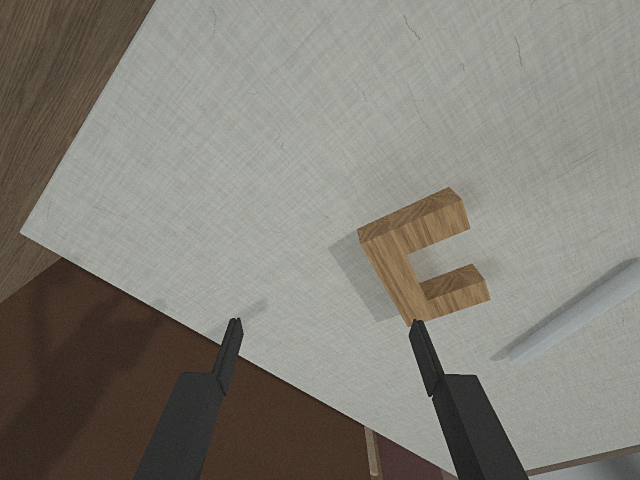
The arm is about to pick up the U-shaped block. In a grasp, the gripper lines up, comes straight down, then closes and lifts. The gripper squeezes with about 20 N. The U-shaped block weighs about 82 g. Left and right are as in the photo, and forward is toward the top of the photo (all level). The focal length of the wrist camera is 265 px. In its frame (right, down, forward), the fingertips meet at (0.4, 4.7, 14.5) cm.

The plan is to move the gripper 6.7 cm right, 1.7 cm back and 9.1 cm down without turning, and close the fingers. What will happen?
It's held firmly, and lifts cleanly.

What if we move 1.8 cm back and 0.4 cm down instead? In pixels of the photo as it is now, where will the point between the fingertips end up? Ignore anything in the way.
(326, 340)

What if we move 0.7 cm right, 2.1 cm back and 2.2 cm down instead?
(336, 319)
